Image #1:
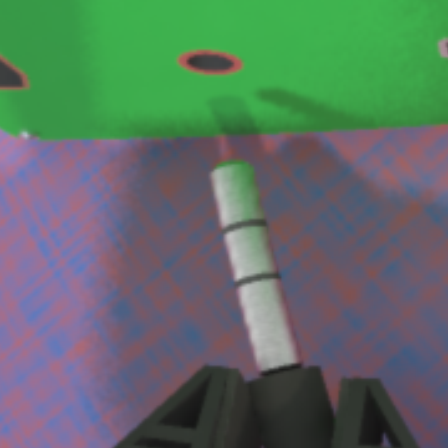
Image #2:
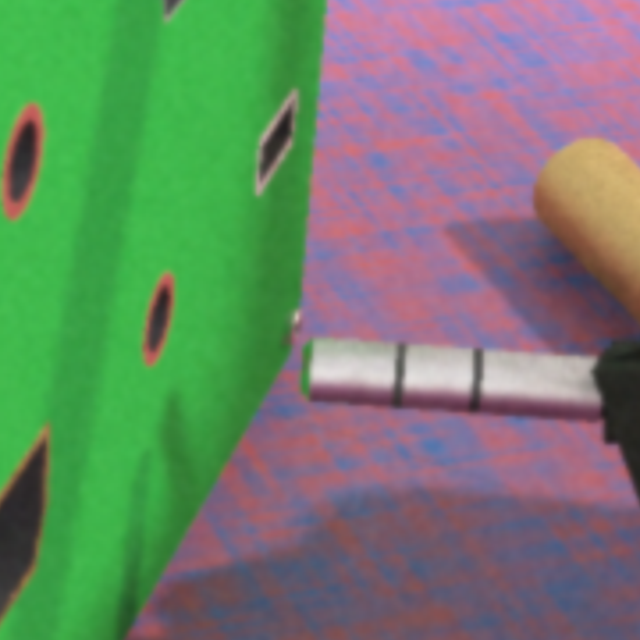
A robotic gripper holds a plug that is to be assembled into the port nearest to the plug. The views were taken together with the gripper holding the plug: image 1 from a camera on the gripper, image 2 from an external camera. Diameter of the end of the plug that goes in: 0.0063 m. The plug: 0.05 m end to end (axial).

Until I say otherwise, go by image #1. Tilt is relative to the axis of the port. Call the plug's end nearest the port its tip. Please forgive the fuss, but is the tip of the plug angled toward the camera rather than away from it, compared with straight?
No

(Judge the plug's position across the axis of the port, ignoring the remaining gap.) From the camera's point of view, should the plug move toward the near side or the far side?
Toward the near side.

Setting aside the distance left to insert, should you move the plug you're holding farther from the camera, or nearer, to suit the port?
Nearer

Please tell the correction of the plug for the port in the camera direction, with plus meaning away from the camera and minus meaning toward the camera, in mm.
-2.7 mm

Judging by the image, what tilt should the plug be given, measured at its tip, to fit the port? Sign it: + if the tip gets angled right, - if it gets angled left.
13°

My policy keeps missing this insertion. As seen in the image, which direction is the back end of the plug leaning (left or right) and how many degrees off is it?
Right, 13 degrees

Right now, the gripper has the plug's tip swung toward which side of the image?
Left

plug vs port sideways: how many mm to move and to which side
3.6 mm, left

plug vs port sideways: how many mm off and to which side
3.6 mm, right

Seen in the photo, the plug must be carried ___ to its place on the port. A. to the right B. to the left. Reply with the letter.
B
